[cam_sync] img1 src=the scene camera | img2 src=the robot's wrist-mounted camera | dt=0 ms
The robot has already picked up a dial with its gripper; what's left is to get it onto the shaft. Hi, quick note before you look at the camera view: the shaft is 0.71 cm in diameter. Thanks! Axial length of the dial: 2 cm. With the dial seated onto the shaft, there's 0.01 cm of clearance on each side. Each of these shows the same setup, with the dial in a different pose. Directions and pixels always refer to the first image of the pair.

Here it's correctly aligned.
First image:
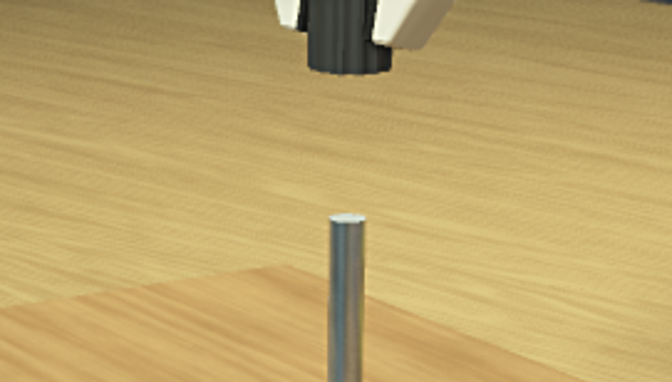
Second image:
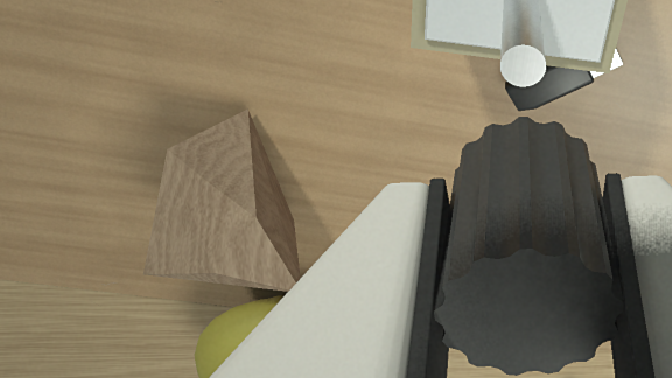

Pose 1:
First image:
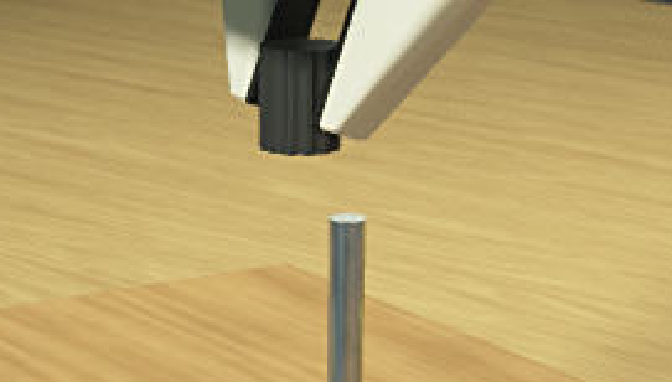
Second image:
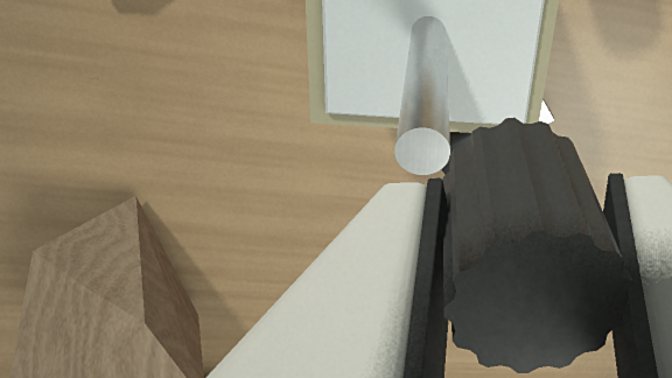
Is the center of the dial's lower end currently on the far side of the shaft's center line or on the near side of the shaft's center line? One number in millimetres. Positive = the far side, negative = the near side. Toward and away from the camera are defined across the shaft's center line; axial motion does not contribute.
5.7
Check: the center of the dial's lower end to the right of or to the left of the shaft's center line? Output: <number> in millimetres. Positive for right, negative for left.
-9.3
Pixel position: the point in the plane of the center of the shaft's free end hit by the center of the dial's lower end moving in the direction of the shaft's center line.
[299, 210]

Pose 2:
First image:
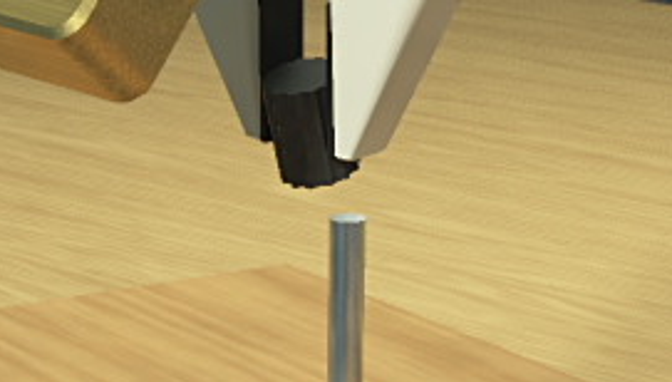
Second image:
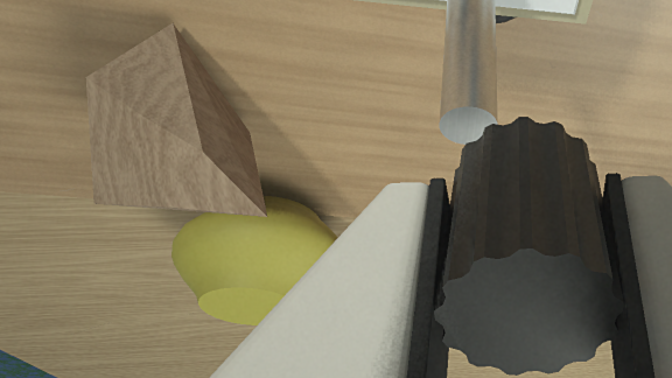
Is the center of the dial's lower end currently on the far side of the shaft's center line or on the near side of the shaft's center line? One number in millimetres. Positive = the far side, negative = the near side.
4.0
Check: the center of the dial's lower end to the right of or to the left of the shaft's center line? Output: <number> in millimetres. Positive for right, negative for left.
-5.4
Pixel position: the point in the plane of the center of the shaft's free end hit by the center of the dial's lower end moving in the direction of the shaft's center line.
[319, 213]

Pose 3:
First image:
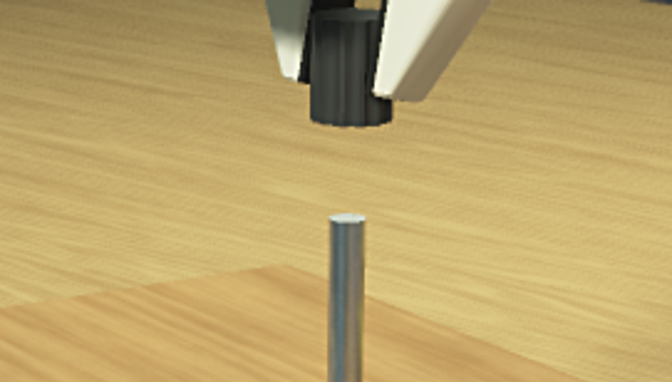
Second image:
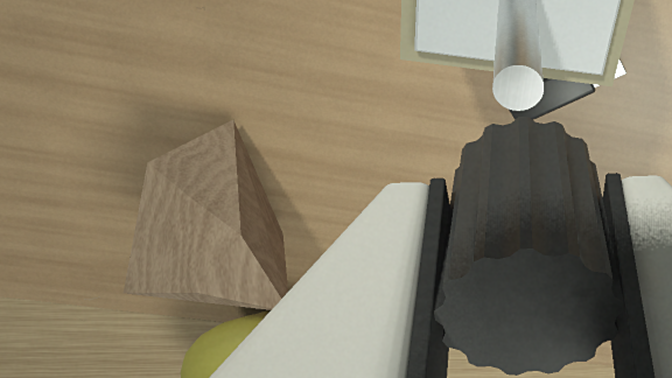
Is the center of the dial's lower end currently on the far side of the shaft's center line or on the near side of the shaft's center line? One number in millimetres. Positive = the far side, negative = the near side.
1.6
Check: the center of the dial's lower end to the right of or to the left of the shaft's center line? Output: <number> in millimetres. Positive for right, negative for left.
0.4
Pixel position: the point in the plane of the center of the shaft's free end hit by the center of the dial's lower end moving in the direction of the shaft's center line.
[349, 216]

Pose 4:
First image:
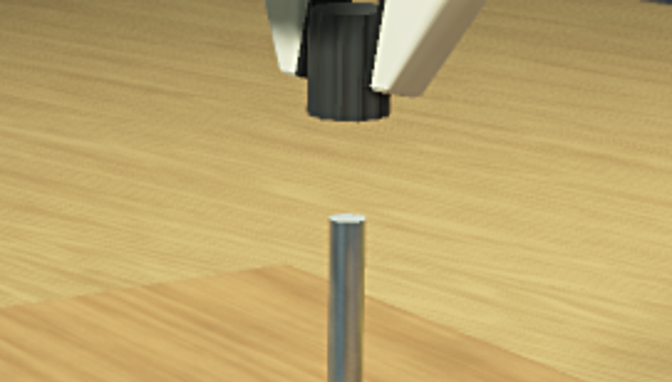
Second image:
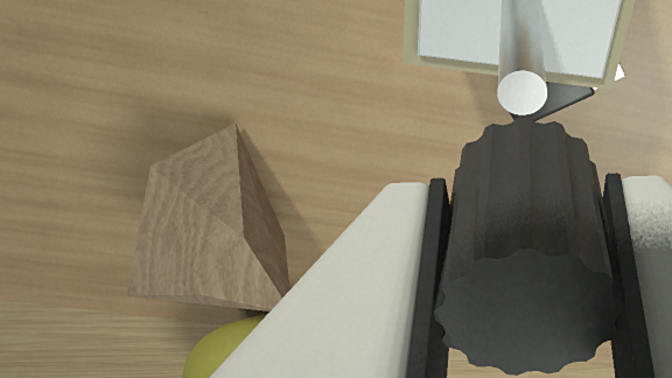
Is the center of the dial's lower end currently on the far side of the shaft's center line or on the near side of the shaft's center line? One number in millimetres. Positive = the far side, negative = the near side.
0.1
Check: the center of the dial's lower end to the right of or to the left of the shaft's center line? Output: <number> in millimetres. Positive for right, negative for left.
-0.1
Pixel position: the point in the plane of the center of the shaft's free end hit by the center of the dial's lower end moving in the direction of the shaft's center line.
[347, 217]

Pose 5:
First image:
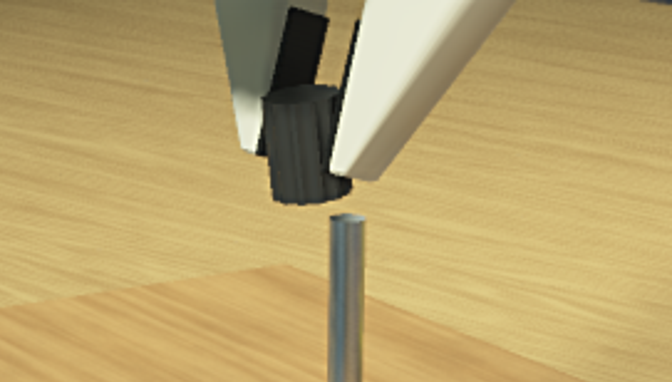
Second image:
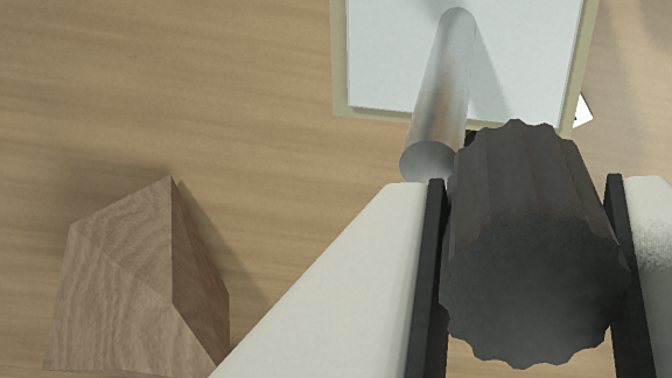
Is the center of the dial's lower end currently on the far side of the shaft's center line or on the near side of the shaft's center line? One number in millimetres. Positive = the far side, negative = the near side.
7.5
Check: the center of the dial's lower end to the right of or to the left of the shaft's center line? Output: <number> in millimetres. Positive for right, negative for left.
-6.8
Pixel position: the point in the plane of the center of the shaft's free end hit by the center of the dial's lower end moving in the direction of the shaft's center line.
[312, 208]
